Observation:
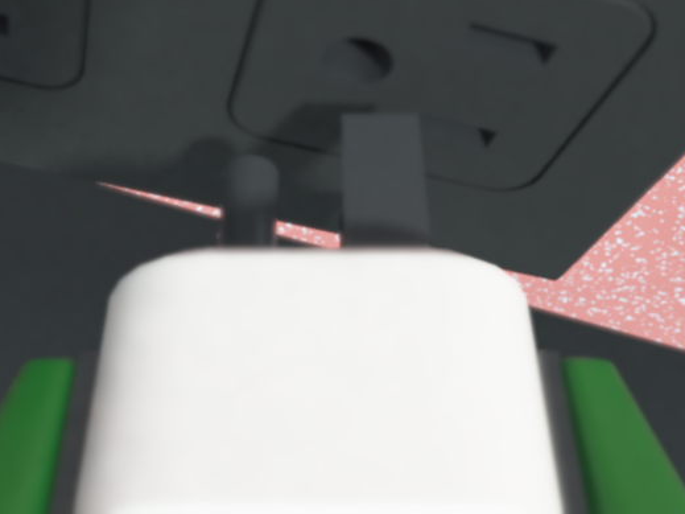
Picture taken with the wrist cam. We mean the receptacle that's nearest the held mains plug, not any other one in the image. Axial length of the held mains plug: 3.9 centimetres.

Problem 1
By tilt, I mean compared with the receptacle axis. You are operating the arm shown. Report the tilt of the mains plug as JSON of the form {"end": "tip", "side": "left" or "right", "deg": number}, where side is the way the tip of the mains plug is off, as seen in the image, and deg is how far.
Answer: {"end": "tip", "side": "left", "deg": 5.5}

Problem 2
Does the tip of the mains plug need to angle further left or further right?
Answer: Further right

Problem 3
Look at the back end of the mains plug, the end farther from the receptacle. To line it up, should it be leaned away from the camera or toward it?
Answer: Away

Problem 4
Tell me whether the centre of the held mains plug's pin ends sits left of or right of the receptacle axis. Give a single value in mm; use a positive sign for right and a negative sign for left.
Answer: -8.4

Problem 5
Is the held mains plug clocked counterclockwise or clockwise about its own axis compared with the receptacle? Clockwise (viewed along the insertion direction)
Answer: Counterclockwise

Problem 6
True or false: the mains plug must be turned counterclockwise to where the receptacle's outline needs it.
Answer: False

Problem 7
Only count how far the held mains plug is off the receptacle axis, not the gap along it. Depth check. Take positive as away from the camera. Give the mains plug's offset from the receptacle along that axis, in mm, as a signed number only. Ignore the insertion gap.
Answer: +5.8

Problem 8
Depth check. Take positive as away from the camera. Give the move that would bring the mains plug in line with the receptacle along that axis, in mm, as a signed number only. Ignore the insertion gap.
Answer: -5.8
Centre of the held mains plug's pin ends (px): [318, 170]
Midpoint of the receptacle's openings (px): [423, 77]
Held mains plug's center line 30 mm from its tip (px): [318, 491]
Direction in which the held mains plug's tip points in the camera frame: [0.00, -0.75, 0.67]
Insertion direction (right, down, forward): [0.10, -0.84, 0.54]
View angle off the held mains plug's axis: 46.9 deg
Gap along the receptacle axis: 6.7 mm
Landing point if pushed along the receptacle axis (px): [325, 110]
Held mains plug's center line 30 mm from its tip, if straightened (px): [276, 513]
